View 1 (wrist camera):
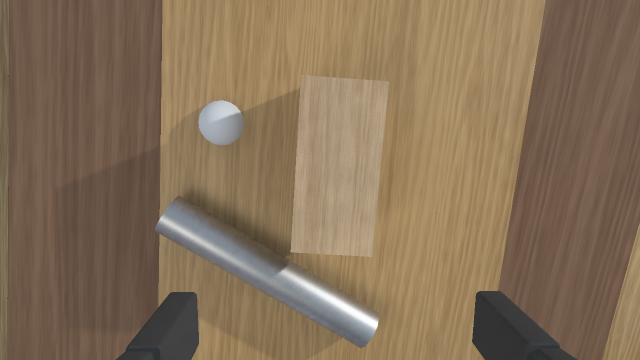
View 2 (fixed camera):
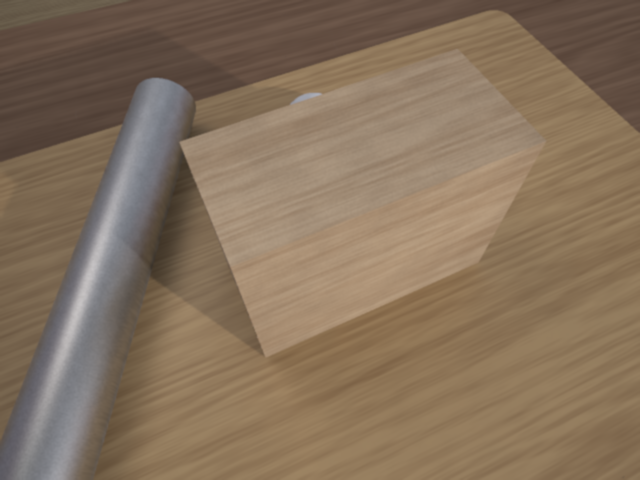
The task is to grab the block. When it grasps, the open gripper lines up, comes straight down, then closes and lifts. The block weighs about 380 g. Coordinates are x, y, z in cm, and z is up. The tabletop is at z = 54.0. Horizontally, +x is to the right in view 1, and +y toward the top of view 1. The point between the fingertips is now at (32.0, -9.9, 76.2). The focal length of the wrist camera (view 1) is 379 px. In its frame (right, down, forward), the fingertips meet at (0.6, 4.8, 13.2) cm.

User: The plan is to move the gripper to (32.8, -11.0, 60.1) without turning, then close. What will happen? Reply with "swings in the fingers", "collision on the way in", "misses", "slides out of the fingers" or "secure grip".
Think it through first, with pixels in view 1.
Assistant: Open fingertips: (269, 222) and (393, 222)
Their height above the table: 6.1 cm
Way in: clear.
The fingers overlap it by 3.1 cm from their tips.
Width at the pads: 5.8 cm
Once gripped, the pads press on it head-on.
Weight: about 380 g
Center of mass: (333, 161), 4.5 cm horizontally from the middle of where it's gripped
The pads can hold that.
Answer: secure grip
